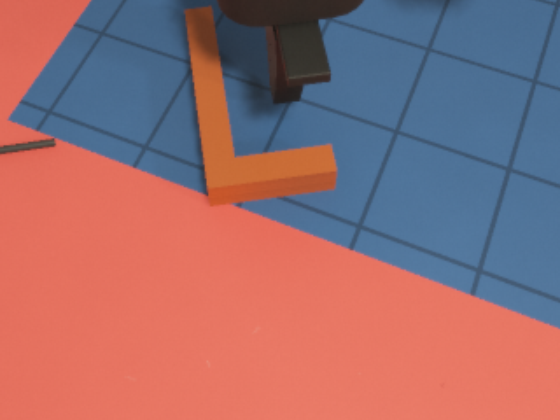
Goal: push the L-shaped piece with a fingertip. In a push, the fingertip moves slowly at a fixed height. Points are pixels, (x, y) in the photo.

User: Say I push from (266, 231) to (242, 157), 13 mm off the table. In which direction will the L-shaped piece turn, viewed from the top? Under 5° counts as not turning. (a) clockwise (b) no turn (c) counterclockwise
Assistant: b
